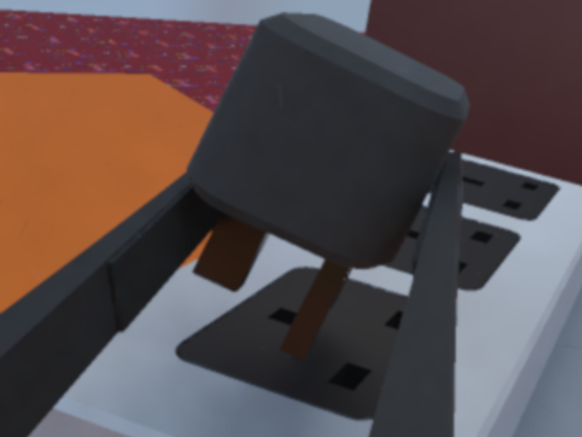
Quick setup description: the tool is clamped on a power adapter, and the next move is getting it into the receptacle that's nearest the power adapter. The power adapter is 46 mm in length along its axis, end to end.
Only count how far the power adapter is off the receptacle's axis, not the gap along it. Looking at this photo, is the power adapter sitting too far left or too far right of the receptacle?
It's sitting too far left.
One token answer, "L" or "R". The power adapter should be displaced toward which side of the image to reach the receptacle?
R
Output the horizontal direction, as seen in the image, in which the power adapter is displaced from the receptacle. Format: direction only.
left
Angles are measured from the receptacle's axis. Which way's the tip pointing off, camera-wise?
Toward the camera.
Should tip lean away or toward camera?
away
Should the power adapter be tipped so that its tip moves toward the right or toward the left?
Its tip should move toward the right.
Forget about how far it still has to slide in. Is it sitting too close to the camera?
Yes
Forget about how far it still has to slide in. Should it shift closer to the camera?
No
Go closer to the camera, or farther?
Farther.
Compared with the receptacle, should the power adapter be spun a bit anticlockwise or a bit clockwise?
clockwise
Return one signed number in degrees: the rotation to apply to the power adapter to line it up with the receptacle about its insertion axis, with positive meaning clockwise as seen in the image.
15
